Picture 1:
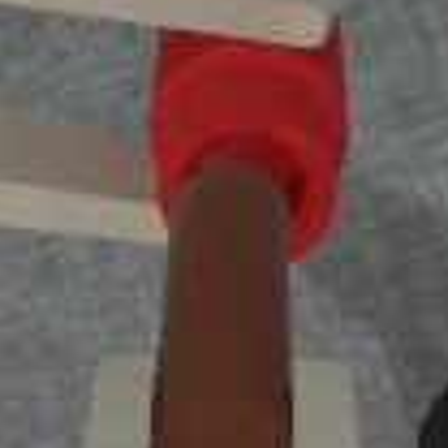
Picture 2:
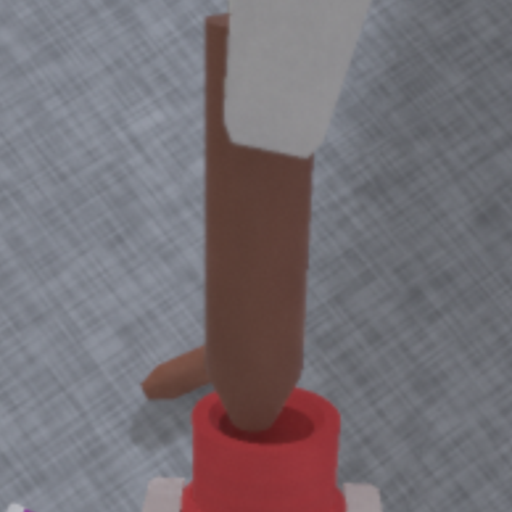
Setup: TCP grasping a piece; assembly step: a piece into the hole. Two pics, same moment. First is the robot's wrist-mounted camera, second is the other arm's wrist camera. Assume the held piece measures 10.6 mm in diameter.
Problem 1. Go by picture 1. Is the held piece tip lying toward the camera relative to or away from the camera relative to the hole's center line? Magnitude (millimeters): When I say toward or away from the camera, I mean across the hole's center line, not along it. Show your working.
Picture 1: leading end at [230, 179], hole at [247, 194]
Picture 2: leading end at [252, 421], hole at [266, 416]
Let g be the gap along the axis, d the offset away from picture 1's camera, and s the offset to the right in picture 1
s ≈ -1.6 mm
In picture 1 it looks -1.4 mm out along the axis: 0.5 g + 0.87 d + 0.01 s = -1.4
In picture 2 it looks -0.7 mm out along the axis: 0.89 g + 0.03 d + 0.46 s = -0.7
Solving: g = 0.1 mm, d = -1.6 mm
=> Toward, 1.6 mm

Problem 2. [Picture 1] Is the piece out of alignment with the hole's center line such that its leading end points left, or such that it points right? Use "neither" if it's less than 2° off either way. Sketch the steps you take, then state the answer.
Leading end at [230, 179]
30 mm back along its center line: [224, 369]
If it were straight, that would be at [224, 369]
The difference has a component of 0.0 px right
At about 12.76 px/mm, that's 0.0 / 12.76 = 0.0 mm
Its back end leans asin(0.0 / 30) = 0° that way
=> neither

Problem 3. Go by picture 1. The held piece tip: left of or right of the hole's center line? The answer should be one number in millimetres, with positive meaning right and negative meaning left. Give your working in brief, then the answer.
Leading end at [230, 179], hole at [247, 194]
Gap along the axis ≈ 0.1 mm
Pushed straight in, it lands at [230, 178]
Its miss has a component of 17.7 px left
Scale that way ≈ 10.76 px/mm
Offset = 17.7 / 10.76 = 1.6 mm
=> -1.6

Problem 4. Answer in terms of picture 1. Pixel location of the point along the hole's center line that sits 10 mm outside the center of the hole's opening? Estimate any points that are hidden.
[246, 251]

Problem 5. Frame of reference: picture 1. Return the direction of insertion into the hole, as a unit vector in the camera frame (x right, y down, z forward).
[0.01, -0.60, 0.80]

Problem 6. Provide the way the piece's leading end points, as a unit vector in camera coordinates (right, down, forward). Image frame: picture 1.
[0.01, -0.60, 0.80]

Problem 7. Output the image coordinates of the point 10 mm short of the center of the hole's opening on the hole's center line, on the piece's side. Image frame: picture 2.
[269, 333]

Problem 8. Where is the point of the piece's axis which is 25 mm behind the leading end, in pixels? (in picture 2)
[258, 196]

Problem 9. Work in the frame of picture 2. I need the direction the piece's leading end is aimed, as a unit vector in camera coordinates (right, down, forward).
[-0.05, 0.84, 0.55]

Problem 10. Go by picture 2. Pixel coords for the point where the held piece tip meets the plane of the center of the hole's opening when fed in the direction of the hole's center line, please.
[252, 422]
